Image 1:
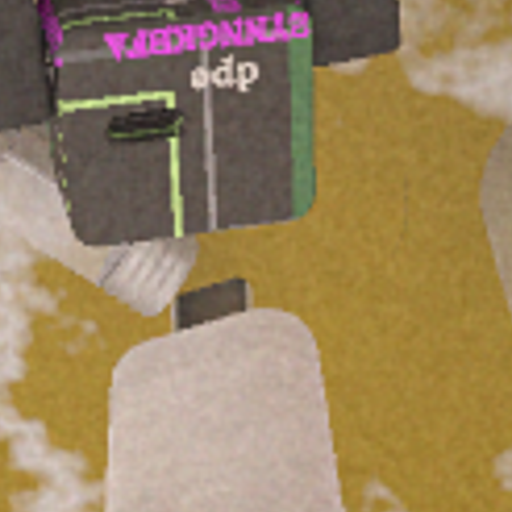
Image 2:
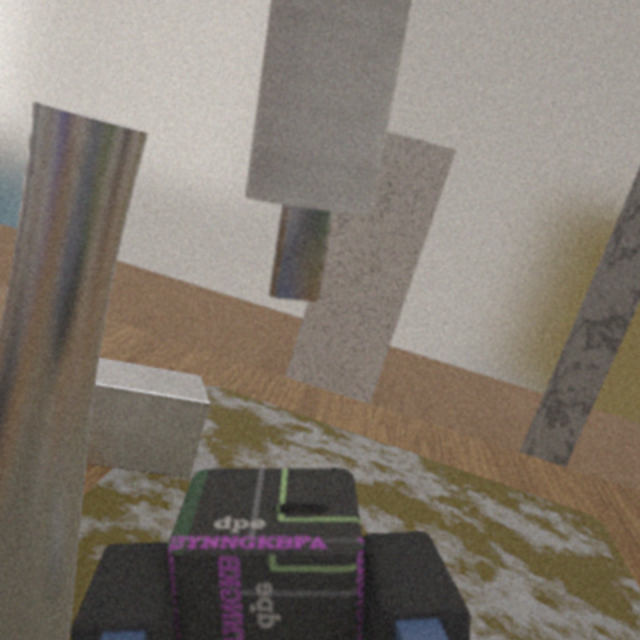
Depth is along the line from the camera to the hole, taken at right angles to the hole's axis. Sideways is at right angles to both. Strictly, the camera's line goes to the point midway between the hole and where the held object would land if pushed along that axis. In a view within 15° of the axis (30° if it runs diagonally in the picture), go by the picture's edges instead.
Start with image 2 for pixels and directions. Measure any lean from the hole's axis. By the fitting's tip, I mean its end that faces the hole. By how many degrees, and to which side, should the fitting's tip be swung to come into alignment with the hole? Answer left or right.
11 degrees, right
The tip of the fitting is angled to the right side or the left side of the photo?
It is angled to the left side.
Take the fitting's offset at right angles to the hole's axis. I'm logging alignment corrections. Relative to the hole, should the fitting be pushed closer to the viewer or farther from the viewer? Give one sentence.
It should be pushed closer to the viewer.
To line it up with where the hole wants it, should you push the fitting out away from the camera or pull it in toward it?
Pull in
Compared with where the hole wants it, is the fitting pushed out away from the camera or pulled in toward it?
Pushed out
